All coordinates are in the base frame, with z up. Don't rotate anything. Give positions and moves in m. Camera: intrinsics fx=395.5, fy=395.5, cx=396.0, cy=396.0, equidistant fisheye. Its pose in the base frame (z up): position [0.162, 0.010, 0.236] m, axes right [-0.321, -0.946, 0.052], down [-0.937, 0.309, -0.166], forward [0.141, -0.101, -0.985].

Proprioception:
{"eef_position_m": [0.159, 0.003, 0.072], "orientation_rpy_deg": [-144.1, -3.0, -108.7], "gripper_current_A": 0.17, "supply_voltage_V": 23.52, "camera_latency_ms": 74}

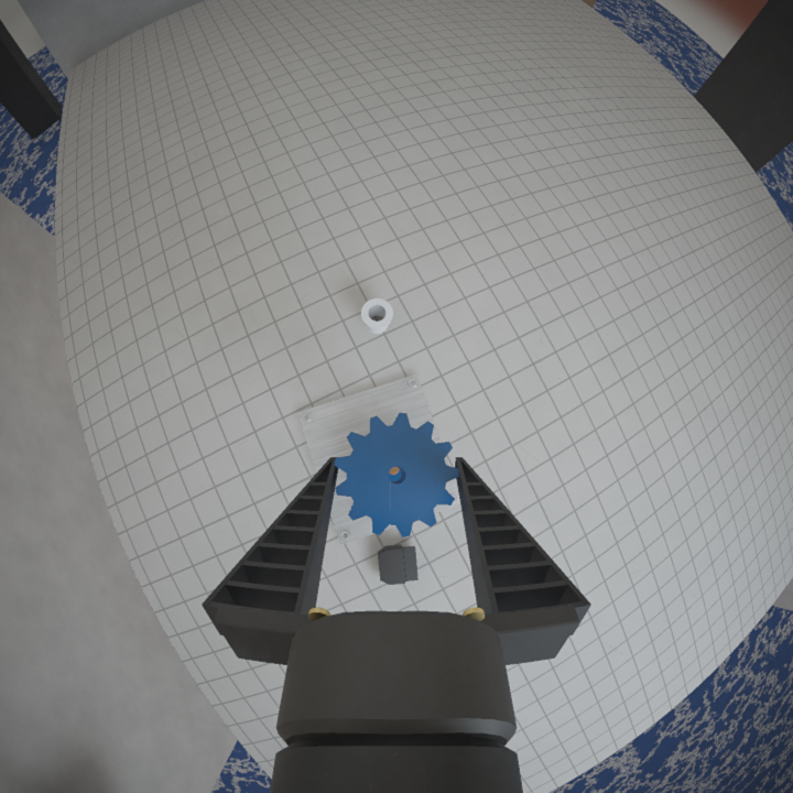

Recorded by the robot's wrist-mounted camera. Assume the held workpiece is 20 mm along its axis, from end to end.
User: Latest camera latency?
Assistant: 74 ms

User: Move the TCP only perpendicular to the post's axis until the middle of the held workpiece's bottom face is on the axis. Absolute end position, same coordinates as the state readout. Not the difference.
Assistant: [0.160, 0.001, 0.072]

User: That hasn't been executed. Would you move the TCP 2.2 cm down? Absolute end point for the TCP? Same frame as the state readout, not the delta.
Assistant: [0.159, 0.003, 0.050]
